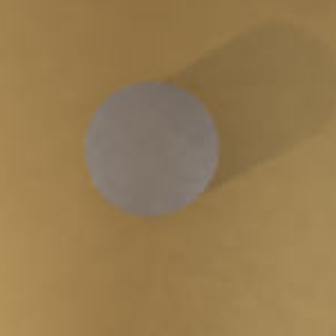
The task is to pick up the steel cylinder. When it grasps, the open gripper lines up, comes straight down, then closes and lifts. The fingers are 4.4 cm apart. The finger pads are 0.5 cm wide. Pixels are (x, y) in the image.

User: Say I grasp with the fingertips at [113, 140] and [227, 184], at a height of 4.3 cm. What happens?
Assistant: A finger hits the steel cylinder on the way in.
